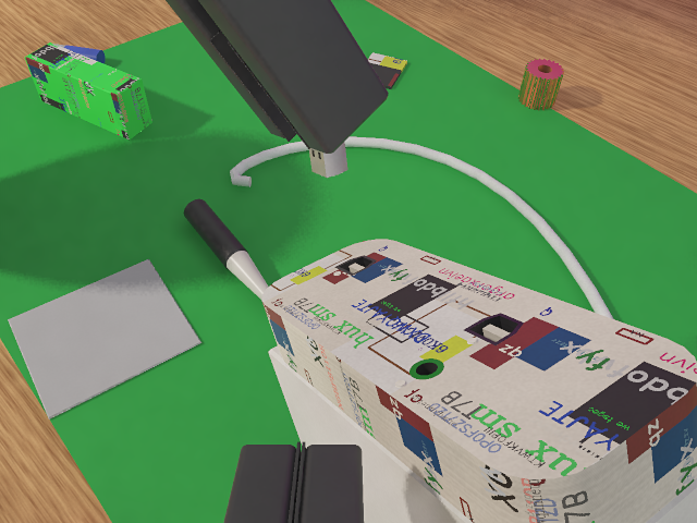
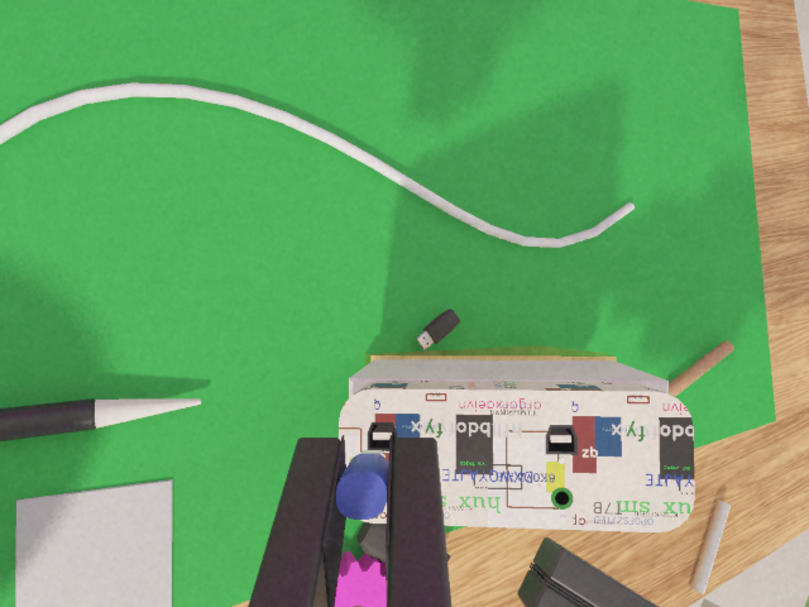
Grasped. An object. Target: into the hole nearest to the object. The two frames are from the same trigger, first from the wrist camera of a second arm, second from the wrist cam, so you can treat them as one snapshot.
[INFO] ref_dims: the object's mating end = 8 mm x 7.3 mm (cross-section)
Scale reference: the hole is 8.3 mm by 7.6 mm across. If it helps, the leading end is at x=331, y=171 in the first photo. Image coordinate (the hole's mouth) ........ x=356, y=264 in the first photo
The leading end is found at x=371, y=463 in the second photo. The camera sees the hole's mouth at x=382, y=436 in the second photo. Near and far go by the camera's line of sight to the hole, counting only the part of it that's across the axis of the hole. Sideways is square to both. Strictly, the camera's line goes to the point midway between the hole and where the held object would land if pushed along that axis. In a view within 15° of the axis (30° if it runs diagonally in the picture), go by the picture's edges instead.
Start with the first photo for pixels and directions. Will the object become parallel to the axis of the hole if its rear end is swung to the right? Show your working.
Leading end at x=331, y=171
10 mm back along its center line: x=326, y=135
If it were straight, that would be at x=321, y=136
The difference has a component of 5.5 px to the right
At about 3.82 px/mm, that's 5.5 / 3.82 = 1.4 mm
Its rear end leans asin(1.4 / 10) = 8° that way, so its leading end points to the left
Final answer: no
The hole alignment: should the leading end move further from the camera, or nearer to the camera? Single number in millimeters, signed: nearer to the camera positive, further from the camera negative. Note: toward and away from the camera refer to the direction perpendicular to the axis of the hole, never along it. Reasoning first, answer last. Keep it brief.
The first photo: leading end at x=331, y=171, hole at x=356, y=264
The second photo: leading end at x=371, y=463, hole at x=382, y=436
Let g be the gap along the axis, d the offset away from the first photo's camera, and s the offset to the right in the first photo
s ≈ 0.1 mm
In the first photo it looks 25.8 mm out along the axis: 0.92 g + 0.4 d = 25.8
In the second photo it looks 1.0 mm across the axis (right is positive): -1.0 d - 0.05 s = 1.0
Solving: g = 28.5 mm, d = -1.0 mm
Final answer: -1.0
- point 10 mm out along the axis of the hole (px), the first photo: x=347, y=233
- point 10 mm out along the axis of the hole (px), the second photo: x=378, y=444
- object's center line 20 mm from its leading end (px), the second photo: x=366, y=479
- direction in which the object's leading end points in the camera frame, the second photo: [0.00, 0.14, 0.99]
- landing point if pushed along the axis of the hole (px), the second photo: x=385, y=437
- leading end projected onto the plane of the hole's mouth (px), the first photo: x=357, y=265
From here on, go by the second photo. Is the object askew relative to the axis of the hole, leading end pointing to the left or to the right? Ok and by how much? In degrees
2 degrees left
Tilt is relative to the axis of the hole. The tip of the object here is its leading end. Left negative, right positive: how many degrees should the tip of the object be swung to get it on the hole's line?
2°
